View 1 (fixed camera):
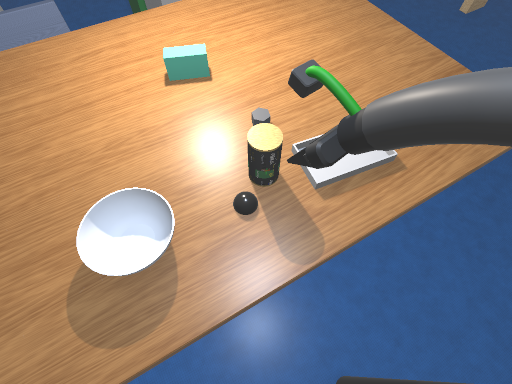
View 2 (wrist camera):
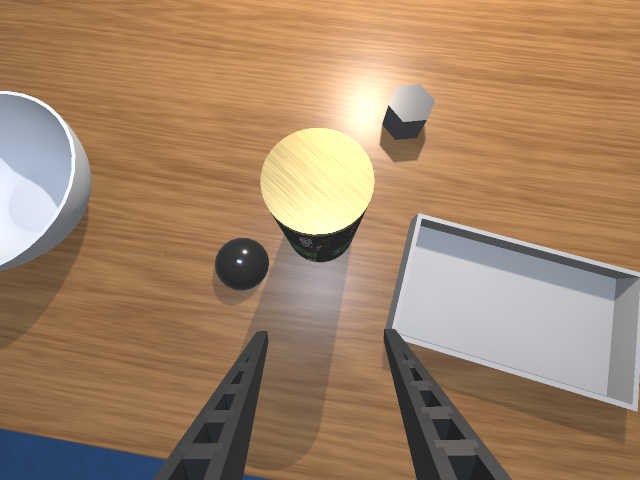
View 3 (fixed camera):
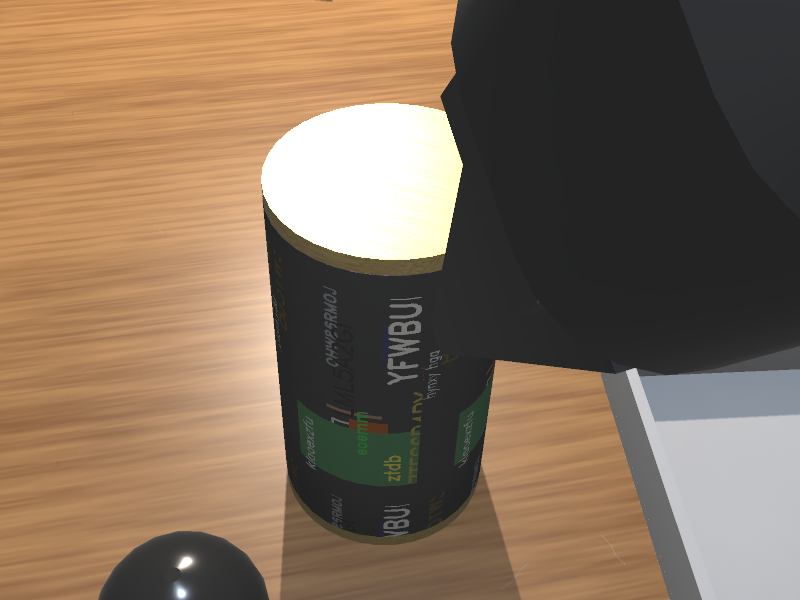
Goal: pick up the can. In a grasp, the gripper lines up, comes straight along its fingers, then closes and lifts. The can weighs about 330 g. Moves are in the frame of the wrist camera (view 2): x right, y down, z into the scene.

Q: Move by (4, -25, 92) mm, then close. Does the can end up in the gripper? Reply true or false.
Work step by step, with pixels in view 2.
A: Open fingertips: (295, 260) and (360, 258)
Their height above the table: 67 mm
Way in: clear.
Between the pads: nothing. They close 5 mm to the side of it.
Answer: false

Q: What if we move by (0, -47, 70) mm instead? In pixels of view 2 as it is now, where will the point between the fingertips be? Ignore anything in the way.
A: (323, 228)

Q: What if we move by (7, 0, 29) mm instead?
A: (337, 316)

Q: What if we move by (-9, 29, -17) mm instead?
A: (301, 432)

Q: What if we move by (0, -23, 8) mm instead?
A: (325, 277)

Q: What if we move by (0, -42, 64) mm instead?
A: (323, 235)

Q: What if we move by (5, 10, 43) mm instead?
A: (332, 328)

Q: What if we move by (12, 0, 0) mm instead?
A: (355, 335)

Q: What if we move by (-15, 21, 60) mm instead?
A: (299, 337)
